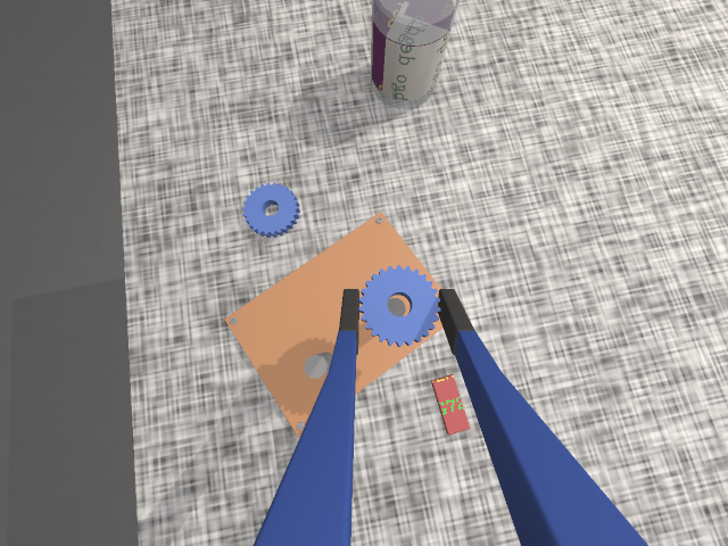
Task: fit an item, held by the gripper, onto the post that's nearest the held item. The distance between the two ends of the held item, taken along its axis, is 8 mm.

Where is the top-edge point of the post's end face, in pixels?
(394, 297)
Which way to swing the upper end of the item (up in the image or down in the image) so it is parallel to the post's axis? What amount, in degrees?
Down, 2°
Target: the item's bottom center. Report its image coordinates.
(398, 306)
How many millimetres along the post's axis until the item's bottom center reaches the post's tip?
Unclear when looking along the axis: roughly 5 to 25 mm. A look from the side would help.
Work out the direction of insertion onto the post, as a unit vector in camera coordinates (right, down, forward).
[0.00, 0.21, 0.98]
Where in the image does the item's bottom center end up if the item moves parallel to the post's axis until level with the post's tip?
(396, 308)
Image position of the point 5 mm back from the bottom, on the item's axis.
(399, 305)
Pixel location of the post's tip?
(394, 308)
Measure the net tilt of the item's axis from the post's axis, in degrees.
2°
